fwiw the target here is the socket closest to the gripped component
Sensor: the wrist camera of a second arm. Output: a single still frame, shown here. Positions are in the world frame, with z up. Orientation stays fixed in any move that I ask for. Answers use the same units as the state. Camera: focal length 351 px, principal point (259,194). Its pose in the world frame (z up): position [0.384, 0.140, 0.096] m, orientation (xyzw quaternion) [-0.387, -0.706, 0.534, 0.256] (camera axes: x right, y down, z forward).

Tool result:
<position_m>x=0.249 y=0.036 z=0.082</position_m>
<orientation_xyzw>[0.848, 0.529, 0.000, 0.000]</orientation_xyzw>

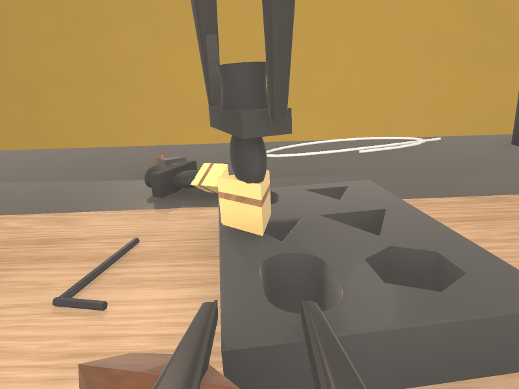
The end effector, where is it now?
x=0.249 y=0.036 z=0.082

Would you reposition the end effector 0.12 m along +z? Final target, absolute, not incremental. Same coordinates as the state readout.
x=0.249 y=0.036 z=0.202
